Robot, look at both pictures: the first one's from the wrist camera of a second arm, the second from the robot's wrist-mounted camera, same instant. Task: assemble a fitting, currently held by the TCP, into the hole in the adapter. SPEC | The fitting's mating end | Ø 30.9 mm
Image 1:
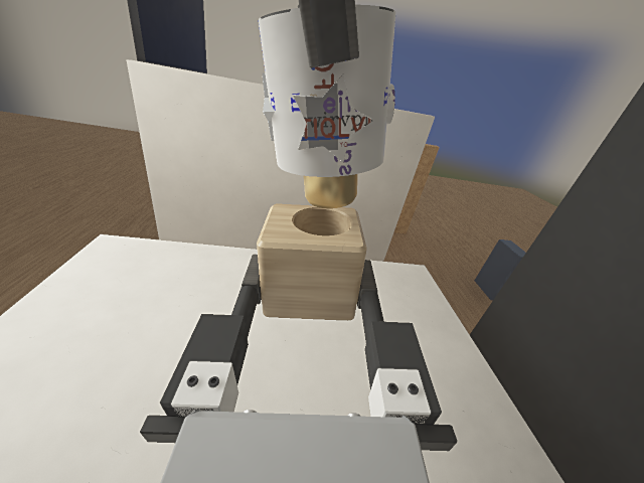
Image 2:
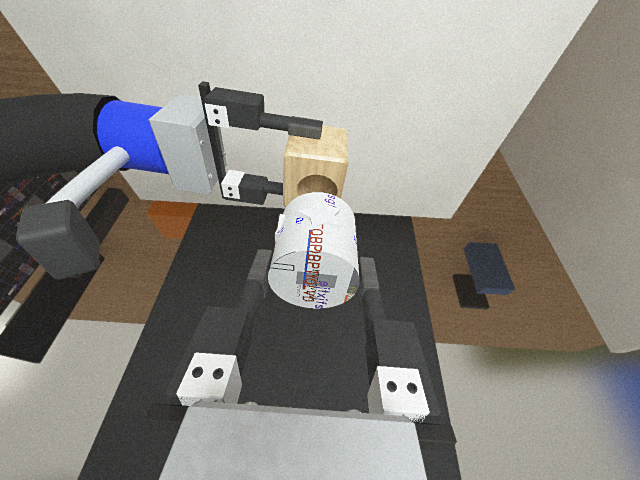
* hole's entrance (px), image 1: x=322, y=220
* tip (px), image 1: x=331, y=198
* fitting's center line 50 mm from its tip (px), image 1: x=328, y=105
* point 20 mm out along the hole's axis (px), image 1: x=324, y=189
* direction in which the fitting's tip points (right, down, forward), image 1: [0.04, 0.84, 0.54]
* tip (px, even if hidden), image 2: x=319, y=206
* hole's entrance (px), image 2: x=316, y=192
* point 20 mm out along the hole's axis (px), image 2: x=315, y=207
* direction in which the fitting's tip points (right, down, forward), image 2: [0.05, -0.68, 0.73]
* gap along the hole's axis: 12.9 mm
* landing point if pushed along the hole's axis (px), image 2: x=320, y=196
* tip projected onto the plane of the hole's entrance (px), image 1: x=329, y=217
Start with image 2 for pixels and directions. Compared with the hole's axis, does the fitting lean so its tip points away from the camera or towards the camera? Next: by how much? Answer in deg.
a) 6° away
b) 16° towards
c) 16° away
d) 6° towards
a
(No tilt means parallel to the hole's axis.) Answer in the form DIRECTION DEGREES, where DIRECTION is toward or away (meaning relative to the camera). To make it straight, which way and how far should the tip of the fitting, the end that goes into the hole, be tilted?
toward 6
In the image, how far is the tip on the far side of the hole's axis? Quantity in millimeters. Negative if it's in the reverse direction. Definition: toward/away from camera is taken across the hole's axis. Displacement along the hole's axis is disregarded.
4.5
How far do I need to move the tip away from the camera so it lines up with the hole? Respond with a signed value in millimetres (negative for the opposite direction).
-4.5
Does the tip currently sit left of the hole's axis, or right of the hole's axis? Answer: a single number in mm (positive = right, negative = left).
3.6
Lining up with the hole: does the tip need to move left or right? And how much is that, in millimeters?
left, 3.6 mm
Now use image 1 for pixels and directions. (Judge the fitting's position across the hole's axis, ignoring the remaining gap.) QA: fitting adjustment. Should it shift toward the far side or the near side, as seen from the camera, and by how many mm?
Near side, 4.0 mm
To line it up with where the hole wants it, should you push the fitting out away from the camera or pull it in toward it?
Pull in
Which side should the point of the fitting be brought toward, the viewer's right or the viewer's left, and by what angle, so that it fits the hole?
The viewer's left, 6°
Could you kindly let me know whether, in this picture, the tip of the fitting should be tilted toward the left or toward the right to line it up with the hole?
The tip should be tilted toward the left.
